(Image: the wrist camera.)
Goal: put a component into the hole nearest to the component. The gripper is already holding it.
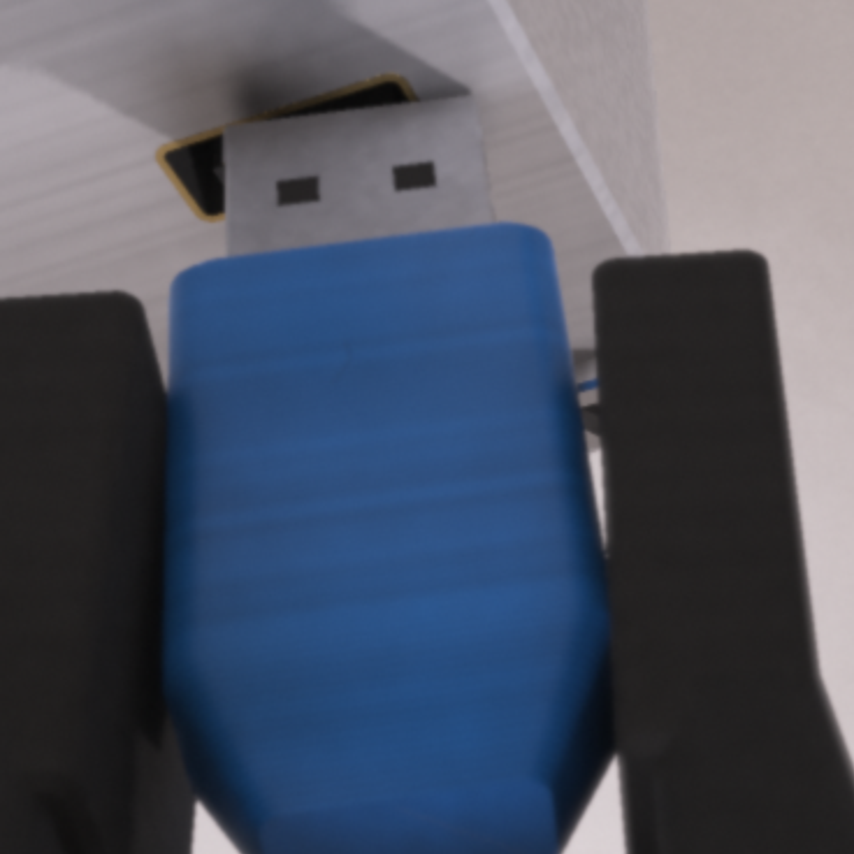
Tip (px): [356, 144]
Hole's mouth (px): [299, 149]
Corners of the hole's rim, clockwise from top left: [160, 152], [396, 77], [437, 146], [206, 218]
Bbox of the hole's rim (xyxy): [160, 77, 437, 218]
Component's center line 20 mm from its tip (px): [379, 444]
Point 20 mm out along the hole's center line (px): [279, 477]
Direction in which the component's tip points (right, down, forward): [-0.12, -0.63, 0.77]
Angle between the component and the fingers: 6°
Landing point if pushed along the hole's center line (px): [356, 132]
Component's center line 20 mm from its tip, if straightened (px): [344, 475]

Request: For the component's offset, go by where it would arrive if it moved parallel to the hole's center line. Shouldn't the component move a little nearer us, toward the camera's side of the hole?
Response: No

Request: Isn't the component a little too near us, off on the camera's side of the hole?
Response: Yes

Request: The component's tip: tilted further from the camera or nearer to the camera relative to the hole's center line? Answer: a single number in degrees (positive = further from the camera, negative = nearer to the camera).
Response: +6

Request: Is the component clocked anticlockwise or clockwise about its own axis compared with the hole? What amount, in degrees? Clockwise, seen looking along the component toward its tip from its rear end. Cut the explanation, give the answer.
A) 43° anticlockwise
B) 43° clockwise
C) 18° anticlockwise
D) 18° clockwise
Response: D

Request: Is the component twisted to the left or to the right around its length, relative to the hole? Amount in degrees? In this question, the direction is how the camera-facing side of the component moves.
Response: 18° right
